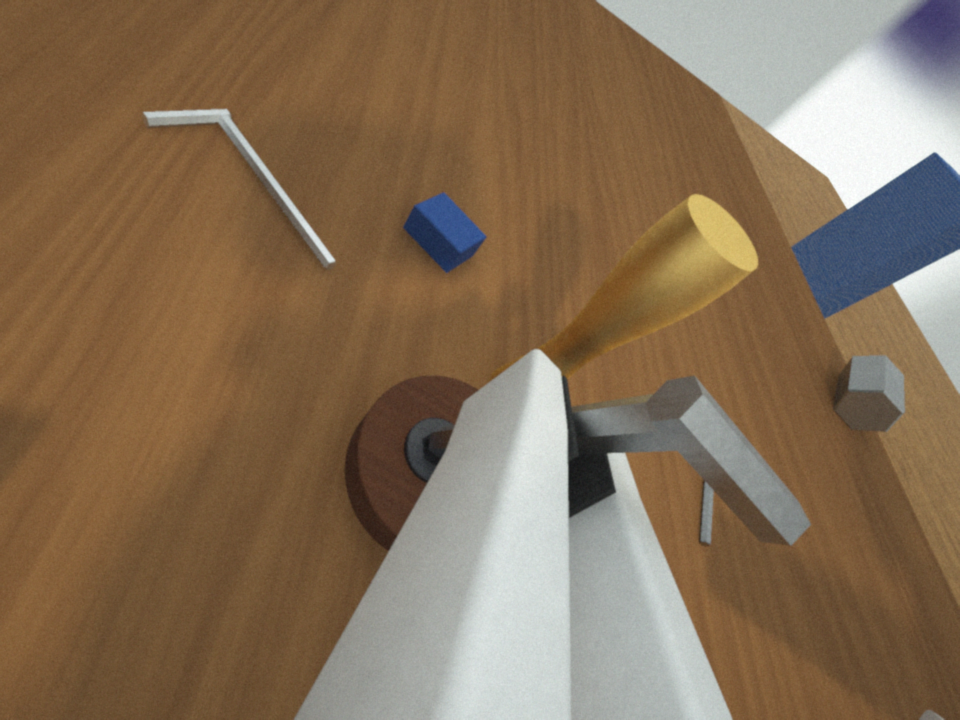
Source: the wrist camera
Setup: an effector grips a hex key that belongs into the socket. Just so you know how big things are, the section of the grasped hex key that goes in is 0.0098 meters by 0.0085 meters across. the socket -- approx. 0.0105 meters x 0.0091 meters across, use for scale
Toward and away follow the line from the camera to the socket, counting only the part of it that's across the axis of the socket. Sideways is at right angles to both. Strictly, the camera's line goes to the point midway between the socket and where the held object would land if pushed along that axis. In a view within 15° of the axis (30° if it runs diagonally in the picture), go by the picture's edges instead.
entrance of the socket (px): (439, 449)
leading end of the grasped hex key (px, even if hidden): (441, 442)
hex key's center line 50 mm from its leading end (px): (552, 432)
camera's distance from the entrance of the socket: 14.4 cm
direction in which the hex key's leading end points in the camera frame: [-0.55, 0.19, 0.82]
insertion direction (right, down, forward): [-0.48, 0.47, 0.74]
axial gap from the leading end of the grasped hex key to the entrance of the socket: 2.4 mm
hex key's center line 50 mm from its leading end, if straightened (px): (535, 367)
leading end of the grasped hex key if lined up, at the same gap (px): (442, 446)
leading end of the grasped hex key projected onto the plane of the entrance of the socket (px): (438, 445)

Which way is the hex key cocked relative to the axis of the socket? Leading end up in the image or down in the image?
up

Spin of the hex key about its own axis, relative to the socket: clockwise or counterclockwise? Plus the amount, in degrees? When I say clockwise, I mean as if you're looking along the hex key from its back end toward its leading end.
clockwise, 5°

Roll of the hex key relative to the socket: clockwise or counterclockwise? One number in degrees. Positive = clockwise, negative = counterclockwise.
+5
